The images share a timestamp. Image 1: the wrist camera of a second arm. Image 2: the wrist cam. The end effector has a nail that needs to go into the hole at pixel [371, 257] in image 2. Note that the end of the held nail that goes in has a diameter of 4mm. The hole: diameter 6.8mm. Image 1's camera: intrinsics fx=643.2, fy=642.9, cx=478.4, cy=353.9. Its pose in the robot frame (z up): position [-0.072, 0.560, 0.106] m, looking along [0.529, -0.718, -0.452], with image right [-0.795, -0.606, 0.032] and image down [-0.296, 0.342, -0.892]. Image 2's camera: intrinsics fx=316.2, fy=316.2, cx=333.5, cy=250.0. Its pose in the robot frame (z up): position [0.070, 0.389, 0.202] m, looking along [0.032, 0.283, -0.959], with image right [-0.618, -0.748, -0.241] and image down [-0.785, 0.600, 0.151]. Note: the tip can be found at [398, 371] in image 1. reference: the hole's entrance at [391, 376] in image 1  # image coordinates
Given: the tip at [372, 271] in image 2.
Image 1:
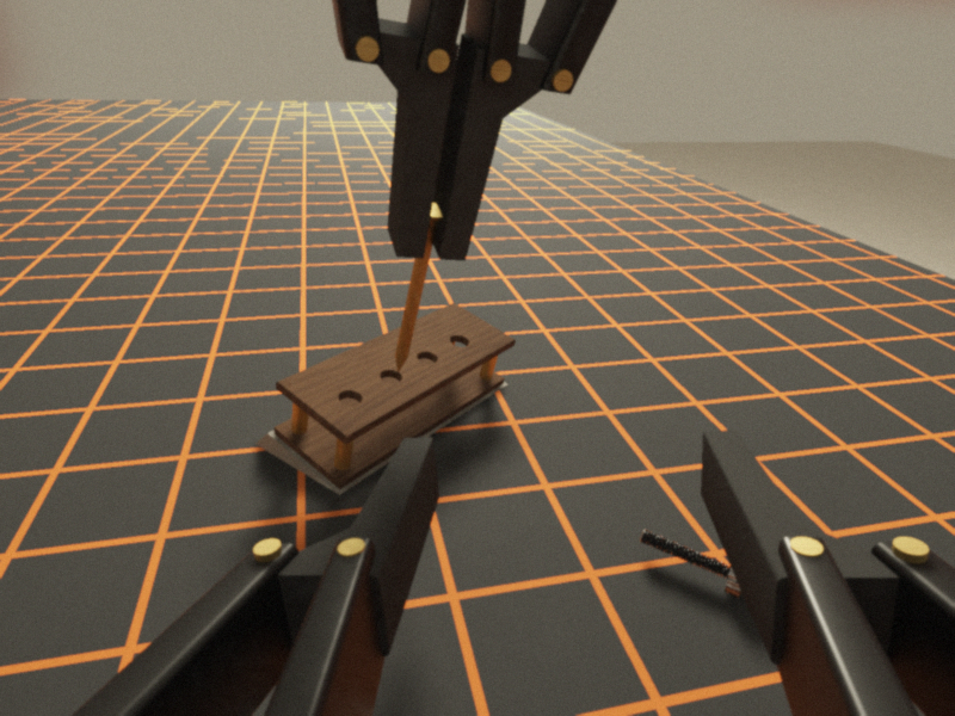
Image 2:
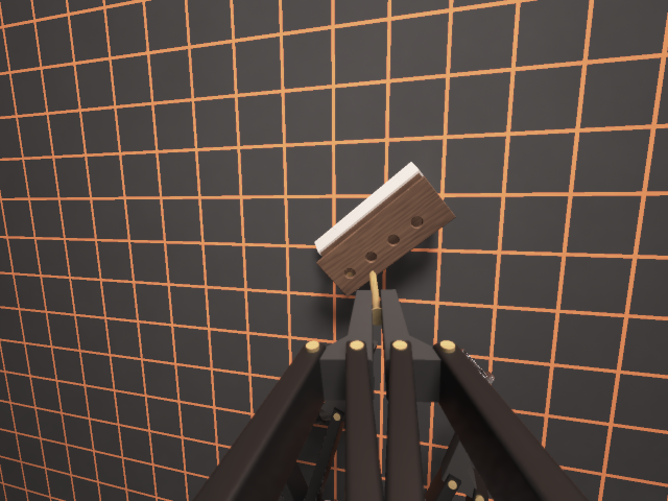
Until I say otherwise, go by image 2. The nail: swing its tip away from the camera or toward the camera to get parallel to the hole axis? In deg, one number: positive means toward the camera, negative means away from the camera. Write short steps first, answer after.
If it were straight, the nail would be seen about 23° from end-on
It's seen about 23° from end-on
Its rear end leans 23 - 23 = 0°
=> 0
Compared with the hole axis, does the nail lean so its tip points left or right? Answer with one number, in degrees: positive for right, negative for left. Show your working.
Tip at [372, 271]
50 mm back along its center line: [377, 312]
If it were straight, that would be at [374, 312]
The difference has a component of 3.0 px right
At about 2.15 px/mm, that's 3.0 / 2.15 = 1.4 mm
Its rear end leans asin(1.4 / 50) = 2° that way, so its tip points left
=> -2
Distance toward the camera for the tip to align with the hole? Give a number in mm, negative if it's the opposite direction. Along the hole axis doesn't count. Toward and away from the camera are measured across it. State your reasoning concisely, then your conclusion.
Image 2: tip at [372, 271], hole at [371, 257]
Image 1: tip at [398, 371], hole at [391, 376]
Let g be the gap along the axis, d the offset away from image 2's camera, and s the offset to the right in image 2
s ≈ 0.3 mm
In image 2 it looks 8.5 mm out along the axis: 0.34 g + 0.94 d = 8.5
In image 1 it looks 2.0 mm out along the axis: 0.79 g - 0.59 d + 0.15 s = 2.0
Solving: g = 7.3 mm, d = 6.4 mm
=> 6.4
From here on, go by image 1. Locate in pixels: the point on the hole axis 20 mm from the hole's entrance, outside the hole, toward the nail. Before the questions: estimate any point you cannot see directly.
[399, 325]
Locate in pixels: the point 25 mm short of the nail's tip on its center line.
[412, 303]
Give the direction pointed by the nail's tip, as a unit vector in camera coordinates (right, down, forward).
[-0.24, 0.80, 0.55]
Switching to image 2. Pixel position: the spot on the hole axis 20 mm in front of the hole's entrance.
[371, 269]
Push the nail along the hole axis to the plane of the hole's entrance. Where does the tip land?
[372, 266]
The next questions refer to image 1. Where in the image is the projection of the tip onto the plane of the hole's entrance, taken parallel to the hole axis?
[395, 389]
